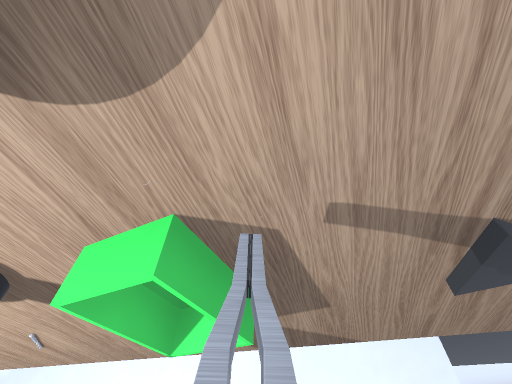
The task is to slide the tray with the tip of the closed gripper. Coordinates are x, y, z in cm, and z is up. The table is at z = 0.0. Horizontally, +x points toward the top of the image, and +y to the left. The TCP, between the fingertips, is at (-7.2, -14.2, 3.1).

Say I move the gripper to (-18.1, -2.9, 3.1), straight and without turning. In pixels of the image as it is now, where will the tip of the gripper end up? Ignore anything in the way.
(111, 324)

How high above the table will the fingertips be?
3.1 cm

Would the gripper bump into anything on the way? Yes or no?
Yes

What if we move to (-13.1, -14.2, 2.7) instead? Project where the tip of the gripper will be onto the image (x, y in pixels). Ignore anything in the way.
(251, 290)

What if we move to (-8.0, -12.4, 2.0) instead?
(219, 236)
